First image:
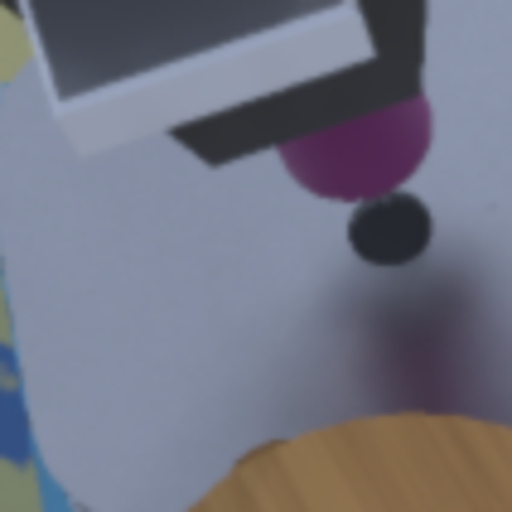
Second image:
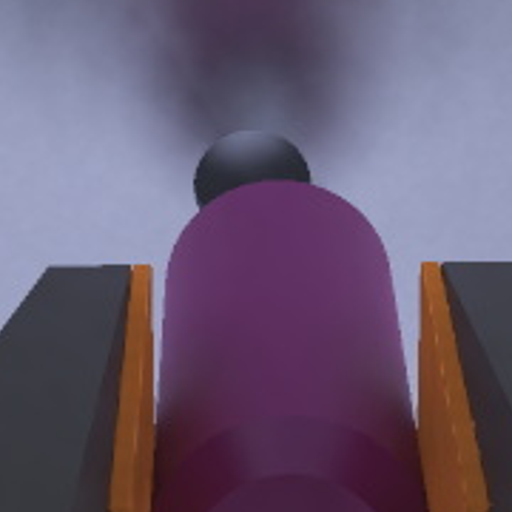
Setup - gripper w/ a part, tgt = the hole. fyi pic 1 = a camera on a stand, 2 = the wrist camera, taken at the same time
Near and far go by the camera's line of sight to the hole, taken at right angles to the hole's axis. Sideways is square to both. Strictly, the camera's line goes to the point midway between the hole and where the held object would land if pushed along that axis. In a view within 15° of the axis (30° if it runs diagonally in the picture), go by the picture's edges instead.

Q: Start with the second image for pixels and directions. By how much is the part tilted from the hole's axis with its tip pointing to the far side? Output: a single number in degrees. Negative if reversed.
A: 2.1
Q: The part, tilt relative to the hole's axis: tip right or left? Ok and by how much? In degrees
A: right, 1.4°
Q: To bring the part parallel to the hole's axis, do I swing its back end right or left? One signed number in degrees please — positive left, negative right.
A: -1.4
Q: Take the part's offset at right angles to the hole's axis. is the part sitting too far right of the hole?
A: yes
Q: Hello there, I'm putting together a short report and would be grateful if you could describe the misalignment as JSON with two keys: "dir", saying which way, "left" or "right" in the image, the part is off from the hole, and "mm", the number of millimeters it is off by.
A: {"dir": "right", "mm": 1.3}
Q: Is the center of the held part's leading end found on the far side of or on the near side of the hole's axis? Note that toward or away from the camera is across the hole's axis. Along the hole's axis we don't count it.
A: far side
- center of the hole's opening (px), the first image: (390, 228)
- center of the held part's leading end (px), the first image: (386, 201)
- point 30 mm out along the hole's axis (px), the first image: (330, 63)
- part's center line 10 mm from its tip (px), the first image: (365, 153)
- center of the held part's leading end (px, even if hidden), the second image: (274, 205)
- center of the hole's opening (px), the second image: (252, 185)
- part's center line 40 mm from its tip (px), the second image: (286, 472)
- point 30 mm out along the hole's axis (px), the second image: (272, 382)
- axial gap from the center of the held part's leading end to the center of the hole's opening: 2.3 mm
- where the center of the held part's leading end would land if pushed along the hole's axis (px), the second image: (273, 192)
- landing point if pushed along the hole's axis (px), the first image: (391, 213)
